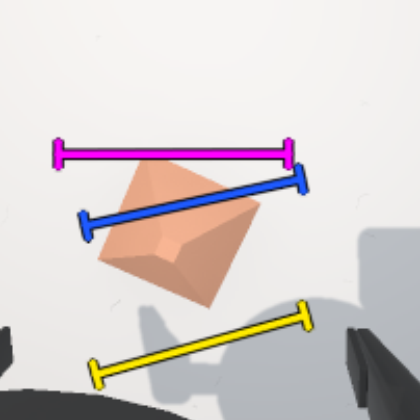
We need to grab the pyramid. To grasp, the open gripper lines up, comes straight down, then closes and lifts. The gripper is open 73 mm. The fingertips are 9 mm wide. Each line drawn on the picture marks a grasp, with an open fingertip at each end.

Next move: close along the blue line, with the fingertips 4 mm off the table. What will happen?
It slips out of the fingers as they lift.
